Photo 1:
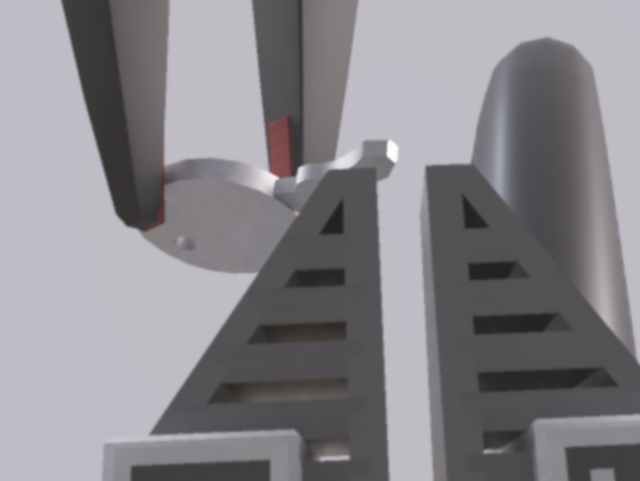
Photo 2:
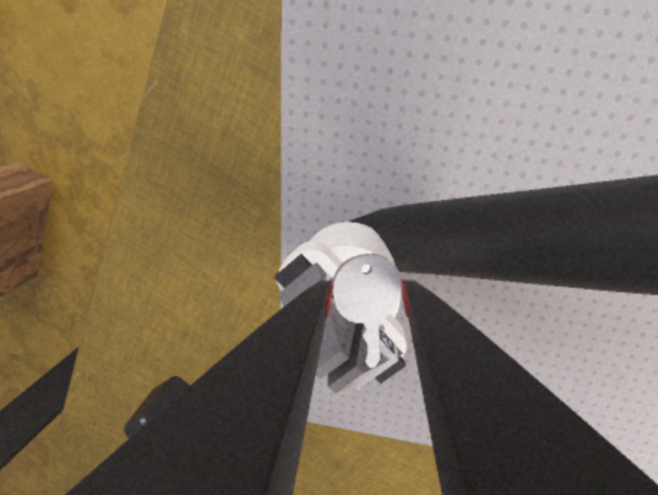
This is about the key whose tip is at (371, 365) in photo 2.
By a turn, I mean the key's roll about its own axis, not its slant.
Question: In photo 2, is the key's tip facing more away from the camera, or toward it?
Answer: away

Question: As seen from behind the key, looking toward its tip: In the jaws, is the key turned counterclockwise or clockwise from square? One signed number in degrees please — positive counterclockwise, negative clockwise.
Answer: 16

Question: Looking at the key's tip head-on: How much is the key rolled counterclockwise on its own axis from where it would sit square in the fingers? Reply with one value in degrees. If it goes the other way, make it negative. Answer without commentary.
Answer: -16

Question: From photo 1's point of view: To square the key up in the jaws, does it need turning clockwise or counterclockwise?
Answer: counterclockwise
